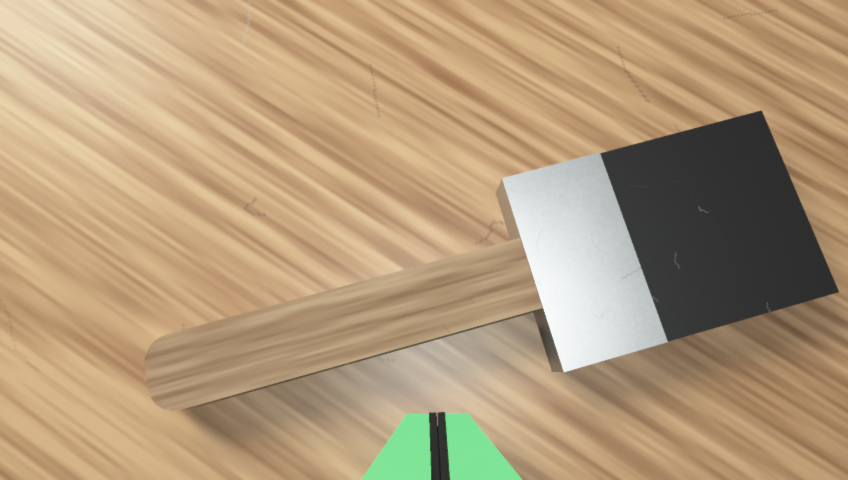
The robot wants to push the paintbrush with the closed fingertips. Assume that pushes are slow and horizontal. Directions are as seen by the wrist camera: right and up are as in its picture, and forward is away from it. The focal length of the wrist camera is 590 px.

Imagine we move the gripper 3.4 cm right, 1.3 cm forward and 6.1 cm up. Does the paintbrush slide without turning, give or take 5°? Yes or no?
No

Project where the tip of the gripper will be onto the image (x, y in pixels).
(565, 177)

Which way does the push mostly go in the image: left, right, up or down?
up

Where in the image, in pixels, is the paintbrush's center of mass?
(545, 271)

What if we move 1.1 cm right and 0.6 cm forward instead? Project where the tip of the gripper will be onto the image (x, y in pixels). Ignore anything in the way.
(482, 419)
